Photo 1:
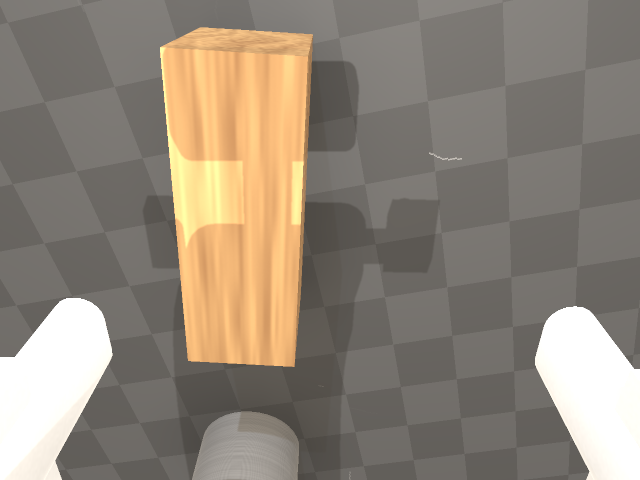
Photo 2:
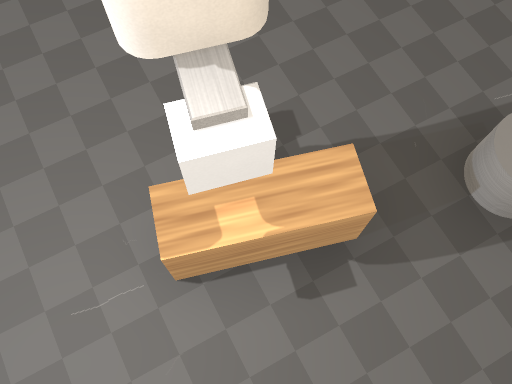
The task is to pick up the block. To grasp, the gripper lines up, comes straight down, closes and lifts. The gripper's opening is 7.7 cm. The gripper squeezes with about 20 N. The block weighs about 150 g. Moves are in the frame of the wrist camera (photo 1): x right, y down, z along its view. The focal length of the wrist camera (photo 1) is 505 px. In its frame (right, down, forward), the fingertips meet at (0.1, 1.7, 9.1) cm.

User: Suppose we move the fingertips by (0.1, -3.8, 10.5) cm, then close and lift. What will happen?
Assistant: A finger hits the block on the way in.

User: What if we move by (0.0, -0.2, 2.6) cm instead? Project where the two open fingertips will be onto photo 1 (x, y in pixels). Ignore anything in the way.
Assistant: (157, 301) and (488, 306)

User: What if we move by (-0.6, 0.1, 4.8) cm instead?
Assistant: (159, 305) and (440, 310)

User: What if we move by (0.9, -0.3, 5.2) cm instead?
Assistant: (218, 287) and (490, 291)

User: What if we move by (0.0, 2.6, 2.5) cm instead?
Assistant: (155, 423) and (490, 430)

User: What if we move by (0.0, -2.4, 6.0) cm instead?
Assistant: (193, 214) and (450, 218)

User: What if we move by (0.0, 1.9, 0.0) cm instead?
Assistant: (110, 434) and (537, 443)
